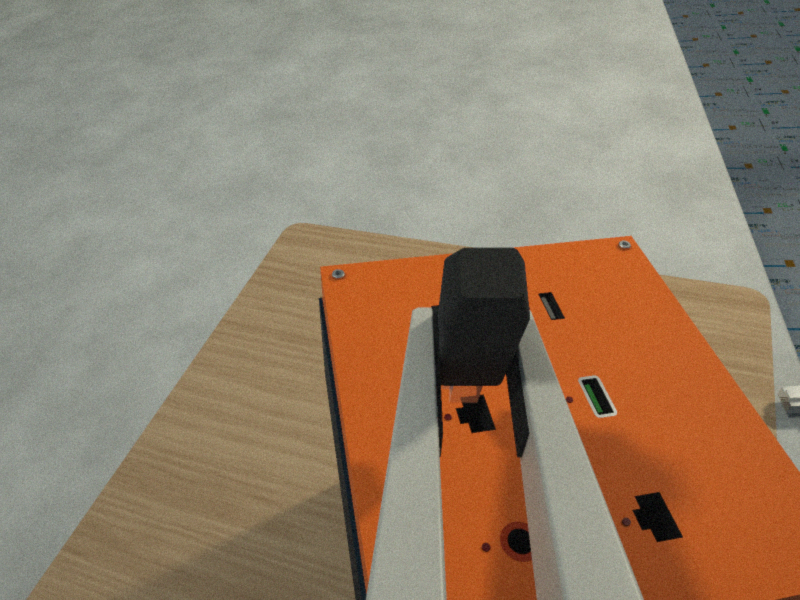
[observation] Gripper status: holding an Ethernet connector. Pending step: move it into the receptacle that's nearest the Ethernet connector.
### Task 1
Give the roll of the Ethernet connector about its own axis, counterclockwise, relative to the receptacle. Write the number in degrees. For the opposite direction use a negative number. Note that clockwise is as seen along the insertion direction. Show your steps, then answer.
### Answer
Across its tip, its midline runs from (444,379) to (480,379)
Matched to the receptacle, that would run from (444,383) to (479,376)
So it's rolled about 11° clockwise
So: -11
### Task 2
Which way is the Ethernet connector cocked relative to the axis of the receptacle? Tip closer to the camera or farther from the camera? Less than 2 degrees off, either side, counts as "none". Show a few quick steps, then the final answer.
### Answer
If it were straight, the Ethernet connector would be seen about 38° from end-on
It's seen about 20° from end-on
Its tail end leans 38 - 20 = 18° closer to the camera, so its tip points farther from the camera
So: farther
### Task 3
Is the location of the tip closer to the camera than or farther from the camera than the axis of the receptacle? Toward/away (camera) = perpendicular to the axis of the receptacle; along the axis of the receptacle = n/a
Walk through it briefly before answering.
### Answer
Tip at (462,379), receptacle at (477,413)
Gap along the axis ≈ 19.9 mm
Pushed straight in, it lands at (454,425)
Its miss has a component of 16.8 px closer to the camera
Scale that way ≈ 3.06 px/mm
Offset = 16.8 / 3.06 = 5.5 mm
So: closer
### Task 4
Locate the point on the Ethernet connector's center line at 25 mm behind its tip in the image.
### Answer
(472,339)
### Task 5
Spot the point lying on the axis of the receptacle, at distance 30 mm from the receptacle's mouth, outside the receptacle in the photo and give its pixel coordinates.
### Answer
(493,341)
